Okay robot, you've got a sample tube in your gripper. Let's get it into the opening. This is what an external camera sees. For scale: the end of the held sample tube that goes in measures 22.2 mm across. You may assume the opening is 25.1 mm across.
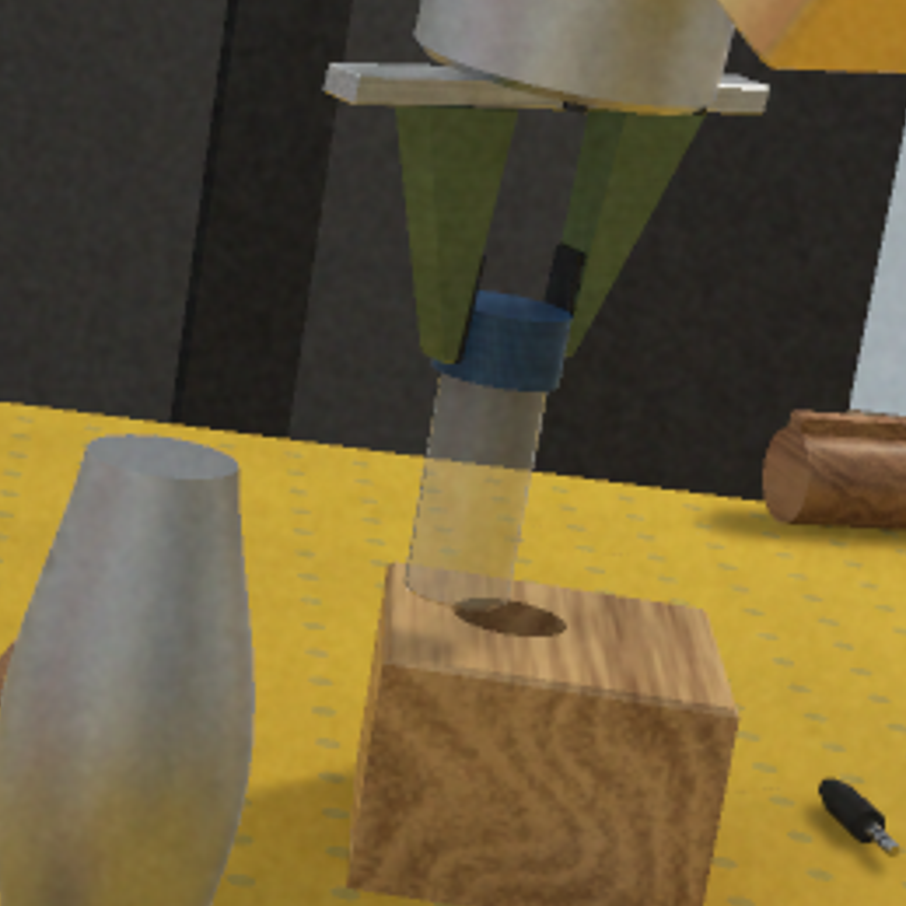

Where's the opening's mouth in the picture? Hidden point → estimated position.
(509, 617)

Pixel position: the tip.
(455, 594)

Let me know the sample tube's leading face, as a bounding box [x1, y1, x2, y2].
[408, 579, 501, 610]

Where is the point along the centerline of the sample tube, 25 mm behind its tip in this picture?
(475, 480)

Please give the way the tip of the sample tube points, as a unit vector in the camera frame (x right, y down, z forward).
[-0.15, 0.96, 0.24]

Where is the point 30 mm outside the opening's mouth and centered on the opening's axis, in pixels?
(531, 485)

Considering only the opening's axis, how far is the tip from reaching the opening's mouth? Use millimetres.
9.6 mm

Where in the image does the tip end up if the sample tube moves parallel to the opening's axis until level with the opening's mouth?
(448, 637)

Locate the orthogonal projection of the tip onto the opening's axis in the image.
(516, 575)

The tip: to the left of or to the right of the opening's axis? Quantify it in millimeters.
12.1 mm left

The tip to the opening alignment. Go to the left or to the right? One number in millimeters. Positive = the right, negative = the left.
12.1

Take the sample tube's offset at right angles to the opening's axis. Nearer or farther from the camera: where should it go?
farther

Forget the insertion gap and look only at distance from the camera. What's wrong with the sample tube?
Too close to the camera.
